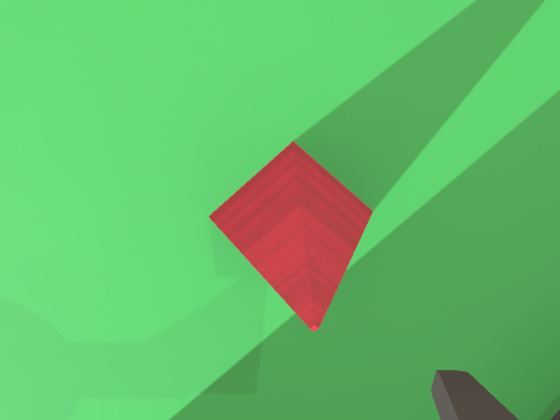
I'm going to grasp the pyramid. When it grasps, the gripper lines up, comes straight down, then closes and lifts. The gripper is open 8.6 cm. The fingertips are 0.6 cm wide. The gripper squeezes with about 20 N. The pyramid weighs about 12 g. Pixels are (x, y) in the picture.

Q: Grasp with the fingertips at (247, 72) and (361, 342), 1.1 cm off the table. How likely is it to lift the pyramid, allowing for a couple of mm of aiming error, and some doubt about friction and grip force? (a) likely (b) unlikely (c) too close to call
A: c
